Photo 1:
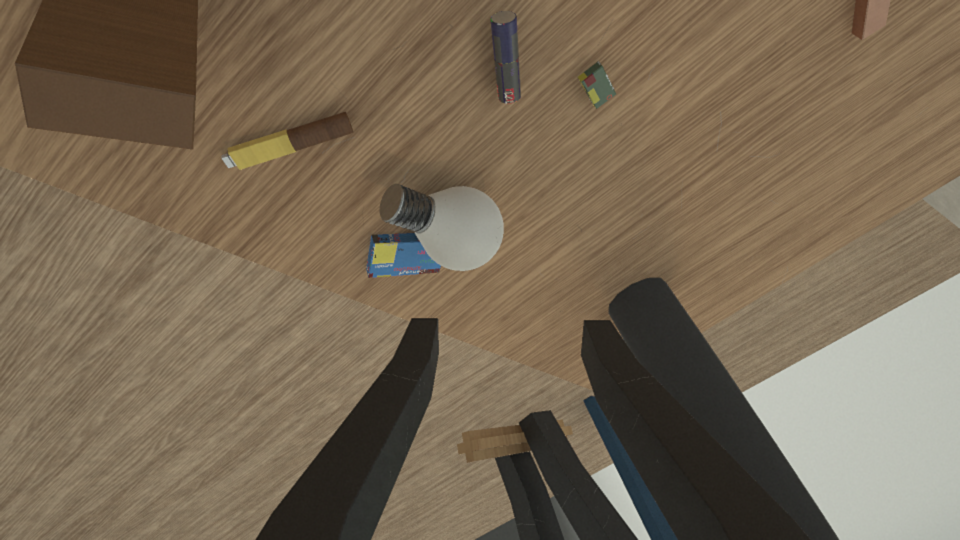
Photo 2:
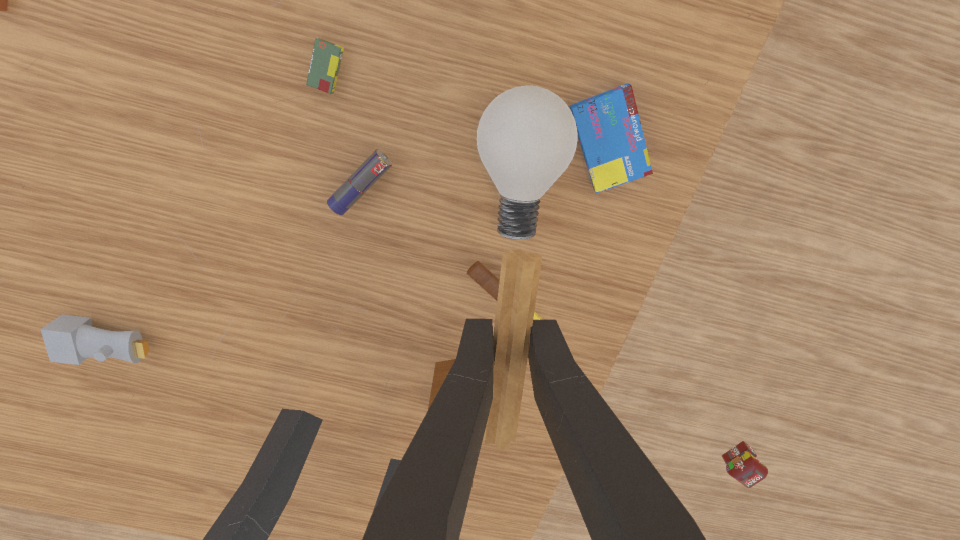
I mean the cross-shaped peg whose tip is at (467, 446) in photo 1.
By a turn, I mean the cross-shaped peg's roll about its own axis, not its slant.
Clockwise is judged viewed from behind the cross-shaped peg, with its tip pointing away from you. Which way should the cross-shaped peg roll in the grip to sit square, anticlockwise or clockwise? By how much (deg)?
17 degrees clockwise
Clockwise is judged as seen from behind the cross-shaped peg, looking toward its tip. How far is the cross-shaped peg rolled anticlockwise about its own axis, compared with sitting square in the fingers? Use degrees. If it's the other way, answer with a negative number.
17
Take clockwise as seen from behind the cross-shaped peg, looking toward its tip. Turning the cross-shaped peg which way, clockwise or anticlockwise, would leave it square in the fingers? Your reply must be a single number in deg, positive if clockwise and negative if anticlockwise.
17
